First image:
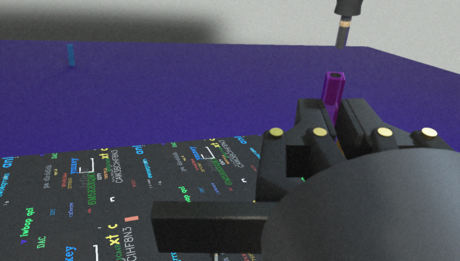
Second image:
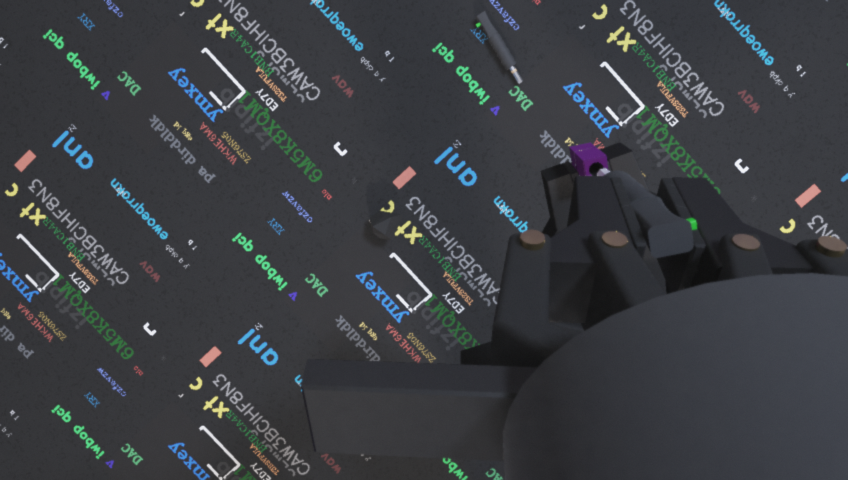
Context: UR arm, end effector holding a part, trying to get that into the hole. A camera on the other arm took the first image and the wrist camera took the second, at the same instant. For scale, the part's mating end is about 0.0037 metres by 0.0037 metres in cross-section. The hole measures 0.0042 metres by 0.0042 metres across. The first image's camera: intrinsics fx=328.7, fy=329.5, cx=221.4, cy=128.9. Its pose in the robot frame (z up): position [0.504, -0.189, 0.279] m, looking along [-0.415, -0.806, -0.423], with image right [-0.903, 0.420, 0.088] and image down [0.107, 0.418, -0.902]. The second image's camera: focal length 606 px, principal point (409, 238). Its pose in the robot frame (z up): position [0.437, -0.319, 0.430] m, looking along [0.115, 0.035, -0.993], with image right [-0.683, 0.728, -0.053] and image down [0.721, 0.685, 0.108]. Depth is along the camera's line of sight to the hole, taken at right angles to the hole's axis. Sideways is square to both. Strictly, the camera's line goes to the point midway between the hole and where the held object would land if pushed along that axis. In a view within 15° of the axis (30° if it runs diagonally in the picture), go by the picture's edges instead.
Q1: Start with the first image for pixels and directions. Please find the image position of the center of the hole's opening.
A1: (335, 75)
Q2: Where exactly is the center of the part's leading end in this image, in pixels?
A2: (340, 47)
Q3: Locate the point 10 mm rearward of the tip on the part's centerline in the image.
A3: (345, 21)
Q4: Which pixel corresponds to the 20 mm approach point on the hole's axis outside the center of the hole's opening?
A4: (345, 25)
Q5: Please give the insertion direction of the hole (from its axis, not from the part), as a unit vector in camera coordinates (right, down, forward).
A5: [0.01, 0.81, 0.59]
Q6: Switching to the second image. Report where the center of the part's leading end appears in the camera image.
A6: (603, 174)
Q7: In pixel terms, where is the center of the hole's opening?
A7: (596, 169)
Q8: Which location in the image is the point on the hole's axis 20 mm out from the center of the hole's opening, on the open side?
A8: (612, 185)
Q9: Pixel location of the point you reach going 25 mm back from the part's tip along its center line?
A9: (627, 197)
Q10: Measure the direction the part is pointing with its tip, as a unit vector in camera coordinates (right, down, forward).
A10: [0.07, -0.32, 0.95]
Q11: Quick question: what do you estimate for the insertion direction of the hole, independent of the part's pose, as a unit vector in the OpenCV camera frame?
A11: [0.07, -0.32, 0.95]
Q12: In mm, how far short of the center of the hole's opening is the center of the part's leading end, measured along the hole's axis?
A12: 11.4 mm
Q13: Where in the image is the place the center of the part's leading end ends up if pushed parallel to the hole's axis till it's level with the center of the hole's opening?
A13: (594, 166)
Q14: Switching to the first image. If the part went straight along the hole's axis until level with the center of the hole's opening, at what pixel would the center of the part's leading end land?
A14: (334, 74)
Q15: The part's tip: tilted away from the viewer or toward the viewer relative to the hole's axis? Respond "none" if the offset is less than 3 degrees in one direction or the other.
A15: none
